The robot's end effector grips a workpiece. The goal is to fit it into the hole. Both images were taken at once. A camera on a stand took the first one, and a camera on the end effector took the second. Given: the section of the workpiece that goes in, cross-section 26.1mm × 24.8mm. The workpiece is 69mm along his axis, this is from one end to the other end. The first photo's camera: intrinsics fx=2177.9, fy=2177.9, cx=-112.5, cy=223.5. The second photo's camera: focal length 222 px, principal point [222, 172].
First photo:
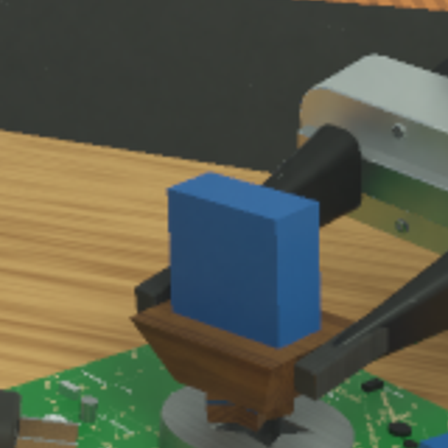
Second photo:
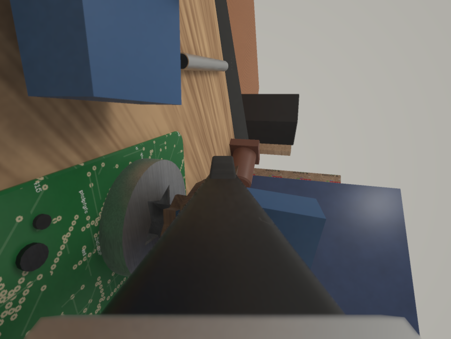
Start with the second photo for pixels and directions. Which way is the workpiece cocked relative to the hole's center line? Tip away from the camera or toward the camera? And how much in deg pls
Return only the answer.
Toward, 8 degrees

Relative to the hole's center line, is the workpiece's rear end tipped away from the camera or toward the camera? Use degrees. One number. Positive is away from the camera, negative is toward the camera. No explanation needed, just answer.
8

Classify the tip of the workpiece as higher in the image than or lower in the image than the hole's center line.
Lower

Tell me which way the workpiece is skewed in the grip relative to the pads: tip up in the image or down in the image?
Up

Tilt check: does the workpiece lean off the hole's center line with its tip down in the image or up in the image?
Up

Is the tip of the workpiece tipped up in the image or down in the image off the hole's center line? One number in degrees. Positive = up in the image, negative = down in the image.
2

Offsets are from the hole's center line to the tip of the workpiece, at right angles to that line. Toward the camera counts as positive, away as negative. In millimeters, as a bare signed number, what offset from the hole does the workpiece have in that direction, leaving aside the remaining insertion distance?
-3
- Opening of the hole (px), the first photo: [257, 422]
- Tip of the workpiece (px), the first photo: [247, 413]
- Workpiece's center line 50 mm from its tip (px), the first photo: [243, 257]
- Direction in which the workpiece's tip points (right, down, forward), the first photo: [0.08, 0.93, 0.35]
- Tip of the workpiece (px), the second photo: [169, 220]
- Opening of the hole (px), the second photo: [161, 217]
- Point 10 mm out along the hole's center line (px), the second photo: [180, 220]
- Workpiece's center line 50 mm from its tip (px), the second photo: [267, 238]
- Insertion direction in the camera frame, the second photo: [-0.96, -0.09, 0.25]
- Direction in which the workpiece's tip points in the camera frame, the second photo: [-0.98, -0.15, 0.12]
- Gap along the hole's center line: 3 mm
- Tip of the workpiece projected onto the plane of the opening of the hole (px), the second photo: [164, 219]
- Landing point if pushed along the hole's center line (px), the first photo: [246, 420]

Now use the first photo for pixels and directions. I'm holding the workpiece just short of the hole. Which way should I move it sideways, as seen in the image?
Right.

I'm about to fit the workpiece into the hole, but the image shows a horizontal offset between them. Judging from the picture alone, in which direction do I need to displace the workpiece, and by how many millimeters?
Right, 3 mm.
